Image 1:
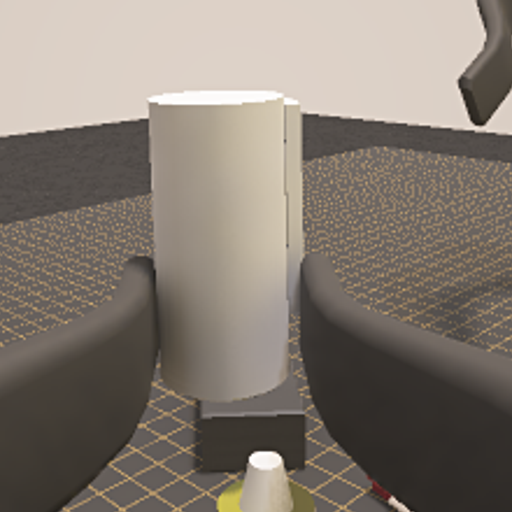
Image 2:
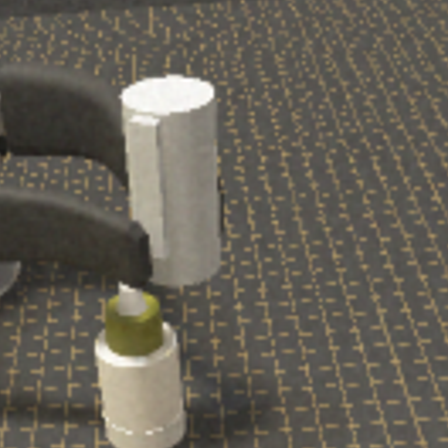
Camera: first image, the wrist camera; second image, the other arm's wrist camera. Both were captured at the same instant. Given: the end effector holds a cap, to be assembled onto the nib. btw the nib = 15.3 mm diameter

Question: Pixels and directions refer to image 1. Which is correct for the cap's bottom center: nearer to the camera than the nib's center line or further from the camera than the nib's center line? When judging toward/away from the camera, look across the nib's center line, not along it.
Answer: further
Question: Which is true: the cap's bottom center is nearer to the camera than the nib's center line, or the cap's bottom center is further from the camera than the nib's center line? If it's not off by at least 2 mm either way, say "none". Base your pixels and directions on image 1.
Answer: further
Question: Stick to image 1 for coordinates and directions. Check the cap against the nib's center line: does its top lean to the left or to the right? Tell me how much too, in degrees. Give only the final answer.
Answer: 1.1 degrees left
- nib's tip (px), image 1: (265, 459)
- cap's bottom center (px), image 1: (224, 371)
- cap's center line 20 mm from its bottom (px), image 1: (220, 245)
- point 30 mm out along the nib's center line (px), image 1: (264, 252)
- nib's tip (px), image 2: (129, 285)
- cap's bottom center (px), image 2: (178, 264)
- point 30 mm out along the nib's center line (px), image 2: (116, 175)
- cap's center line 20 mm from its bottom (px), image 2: (173, 189)
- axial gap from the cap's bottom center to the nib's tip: 7.5 mm
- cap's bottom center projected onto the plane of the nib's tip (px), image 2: (181, 291)
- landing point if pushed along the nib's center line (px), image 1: (225, 417)
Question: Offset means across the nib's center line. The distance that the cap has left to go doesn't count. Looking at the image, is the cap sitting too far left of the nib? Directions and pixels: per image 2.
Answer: No
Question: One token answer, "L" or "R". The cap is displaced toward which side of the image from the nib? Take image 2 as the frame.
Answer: R
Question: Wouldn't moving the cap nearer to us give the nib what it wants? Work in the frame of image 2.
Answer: No
